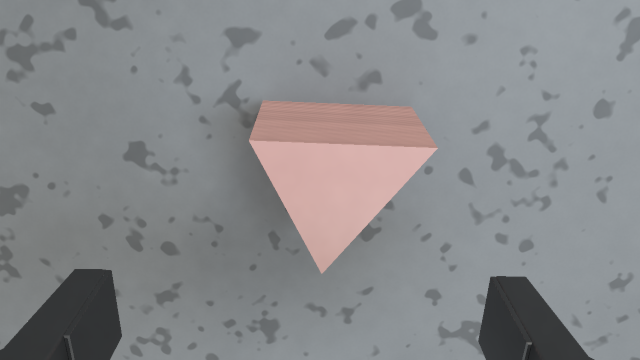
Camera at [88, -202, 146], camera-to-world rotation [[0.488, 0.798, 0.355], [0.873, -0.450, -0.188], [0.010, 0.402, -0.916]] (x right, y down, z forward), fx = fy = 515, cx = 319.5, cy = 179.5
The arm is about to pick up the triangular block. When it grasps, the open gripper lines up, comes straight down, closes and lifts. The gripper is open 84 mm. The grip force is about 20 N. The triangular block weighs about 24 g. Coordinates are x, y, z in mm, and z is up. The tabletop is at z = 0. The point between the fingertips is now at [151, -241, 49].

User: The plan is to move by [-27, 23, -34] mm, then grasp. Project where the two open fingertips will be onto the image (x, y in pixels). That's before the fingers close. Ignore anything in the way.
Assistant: [166, 113] and [486, 120]

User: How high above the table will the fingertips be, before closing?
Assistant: 15 mm

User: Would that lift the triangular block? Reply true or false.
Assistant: true

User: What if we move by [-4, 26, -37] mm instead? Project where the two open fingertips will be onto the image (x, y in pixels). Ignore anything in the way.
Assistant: [227, 174] and [523, 180]

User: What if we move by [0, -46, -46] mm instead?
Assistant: [55, 271] and [312, 276]

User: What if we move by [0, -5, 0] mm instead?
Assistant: [99, 312] and [463, 318]

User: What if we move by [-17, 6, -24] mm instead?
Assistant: [126, 189] and [451, 195]

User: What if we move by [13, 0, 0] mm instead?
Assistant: [152, 343] and [504, 348]

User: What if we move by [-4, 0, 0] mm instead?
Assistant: [107, 292] and [477, 298]
